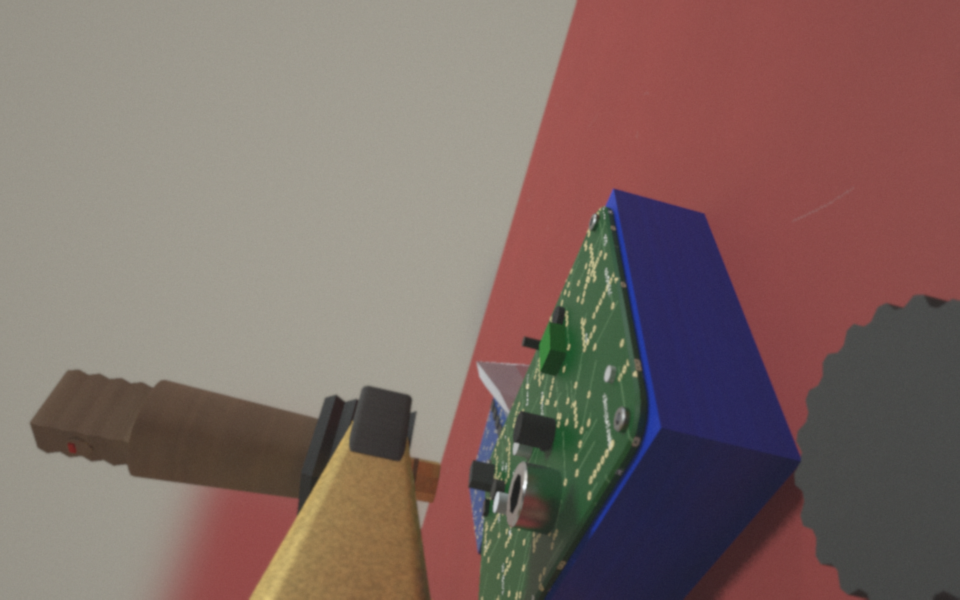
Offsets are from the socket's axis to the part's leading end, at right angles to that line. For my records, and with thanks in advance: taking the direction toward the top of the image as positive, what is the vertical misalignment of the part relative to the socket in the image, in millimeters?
-1 mm
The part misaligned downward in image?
Yes
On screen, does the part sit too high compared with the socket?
No
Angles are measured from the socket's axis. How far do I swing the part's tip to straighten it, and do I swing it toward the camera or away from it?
2°, away from the camera
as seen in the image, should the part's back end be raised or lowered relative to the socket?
it should be raised.
